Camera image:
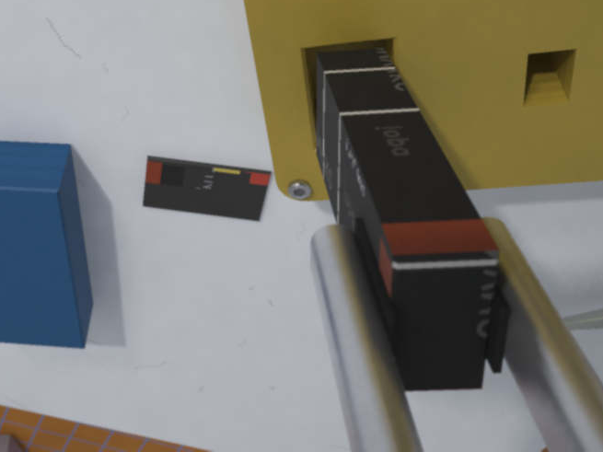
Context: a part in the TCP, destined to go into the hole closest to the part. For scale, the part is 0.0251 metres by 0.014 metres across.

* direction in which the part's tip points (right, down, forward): [0.04, -0.44, 0.90]
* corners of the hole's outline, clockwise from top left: [304, 50], [393, 40], [397, 141], [317, 148]
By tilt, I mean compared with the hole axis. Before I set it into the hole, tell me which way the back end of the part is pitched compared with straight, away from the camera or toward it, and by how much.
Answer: Toward the camera by 14°
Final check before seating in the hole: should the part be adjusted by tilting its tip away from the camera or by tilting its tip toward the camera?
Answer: It should be adjusted by tilting its tip 14° toward the camera.
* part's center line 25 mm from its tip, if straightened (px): [358, 184]
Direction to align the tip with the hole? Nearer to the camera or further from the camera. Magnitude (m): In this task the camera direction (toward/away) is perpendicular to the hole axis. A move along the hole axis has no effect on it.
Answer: further, 0.002 m
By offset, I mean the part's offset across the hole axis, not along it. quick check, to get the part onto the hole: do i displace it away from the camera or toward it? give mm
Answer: away from the camera, 2 mm
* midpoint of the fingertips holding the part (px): [404, 244]
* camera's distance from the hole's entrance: 18.8 cm
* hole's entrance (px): [353, 97]
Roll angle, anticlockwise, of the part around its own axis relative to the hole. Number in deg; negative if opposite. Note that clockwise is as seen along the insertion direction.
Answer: -7
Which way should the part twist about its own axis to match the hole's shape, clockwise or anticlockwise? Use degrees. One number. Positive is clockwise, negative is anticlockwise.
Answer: -7
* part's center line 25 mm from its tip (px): [371, 159]
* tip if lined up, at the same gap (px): [354, 108]
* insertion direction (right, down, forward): [0.11, -0.66, 0.75]
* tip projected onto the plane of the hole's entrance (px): [347, 90]
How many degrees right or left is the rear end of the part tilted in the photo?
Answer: 7° right.
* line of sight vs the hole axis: 41°
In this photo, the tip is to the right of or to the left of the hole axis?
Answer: left
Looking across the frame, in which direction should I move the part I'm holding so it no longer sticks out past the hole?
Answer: To the right.
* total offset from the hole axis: 0.003 m
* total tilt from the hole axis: 15°
